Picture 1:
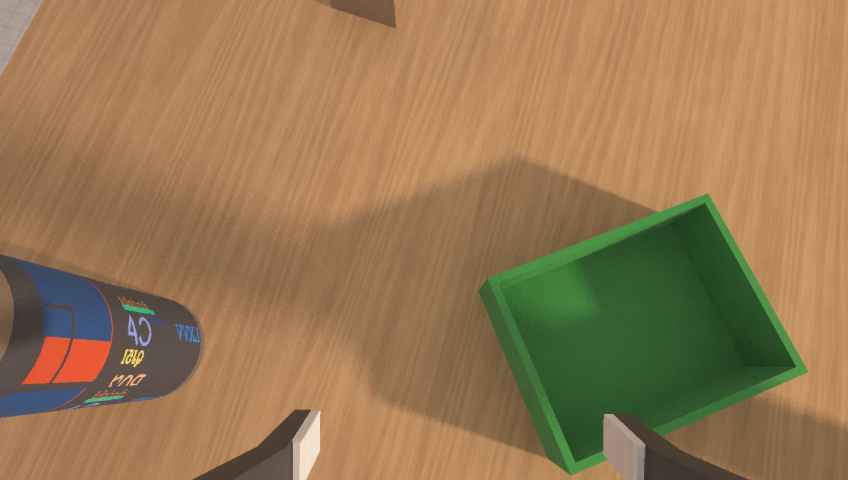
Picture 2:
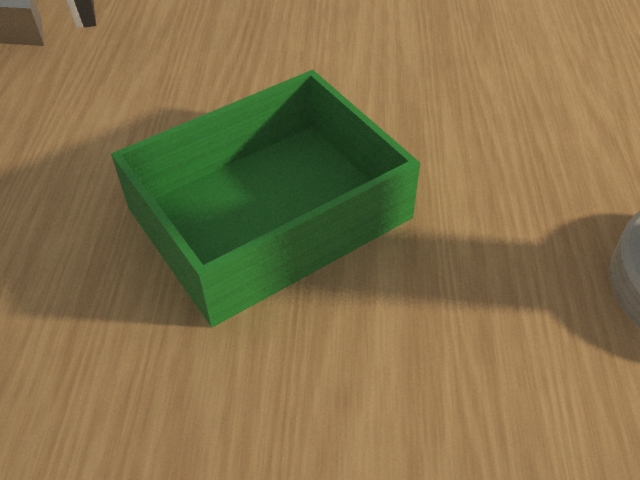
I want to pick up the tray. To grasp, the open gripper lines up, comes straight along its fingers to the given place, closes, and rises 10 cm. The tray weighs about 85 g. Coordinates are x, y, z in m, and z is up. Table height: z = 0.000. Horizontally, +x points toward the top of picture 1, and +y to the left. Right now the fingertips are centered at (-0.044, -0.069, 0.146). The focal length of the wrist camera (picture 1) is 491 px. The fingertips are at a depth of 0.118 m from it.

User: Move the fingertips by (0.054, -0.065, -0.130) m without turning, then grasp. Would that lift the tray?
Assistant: No.

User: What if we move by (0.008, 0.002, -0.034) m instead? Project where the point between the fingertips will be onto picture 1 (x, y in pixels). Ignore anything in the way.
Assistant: (447, 391)
